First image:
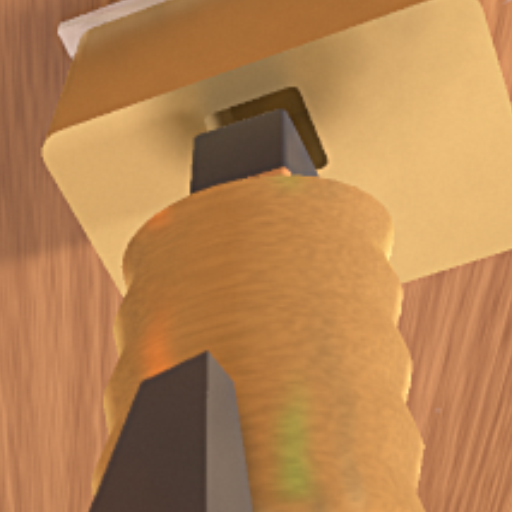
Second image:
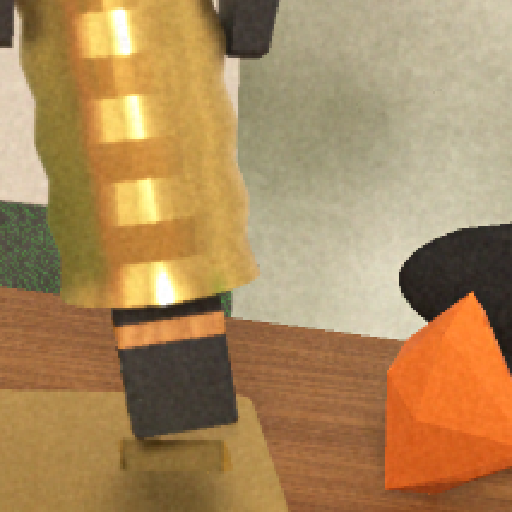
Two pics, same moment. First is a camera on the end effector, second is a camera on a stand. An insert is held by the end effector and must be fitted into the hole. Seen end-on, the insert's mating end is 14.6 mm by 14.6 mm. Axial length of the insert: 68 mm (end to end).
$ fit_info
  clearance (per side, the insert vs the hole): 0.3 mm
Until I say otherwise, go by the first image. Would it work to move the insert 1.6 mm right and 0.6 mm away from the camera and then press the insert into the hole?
Not yet. Tilt the insert's back end 10.9° toward the camera, pivoting on its leading end. Then make that move, and guide it straight in.
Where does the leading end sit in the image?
(256, 154)
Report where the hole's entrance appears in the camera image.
(267, 141)
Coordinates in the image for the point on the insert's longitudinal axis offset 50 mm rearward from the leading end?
(255, 458)
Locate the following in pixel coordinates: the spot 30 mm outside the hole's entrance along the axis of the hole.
(271, 262)
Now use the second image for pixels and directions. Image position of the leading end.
(183, 421)
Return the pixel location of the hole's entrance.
(175, 455)
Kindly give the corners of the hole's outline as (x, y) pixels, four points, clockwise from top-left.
(118, 438), (225, 439), (234, 471), (121, 471)
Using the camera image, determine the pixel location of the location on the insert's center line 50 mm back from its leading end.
(125, 62)
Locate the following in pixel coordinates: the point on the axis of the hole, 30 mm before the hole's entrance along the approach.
(180, 245)
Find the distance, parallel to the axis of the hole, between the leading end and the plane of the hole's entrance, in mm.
4.6 mm
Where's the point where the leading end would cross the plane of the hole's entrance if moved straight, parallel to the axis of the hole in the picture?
(182, 452)
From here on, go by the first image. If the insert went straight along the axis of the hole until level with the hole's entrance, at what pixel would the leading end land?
(256, 138)
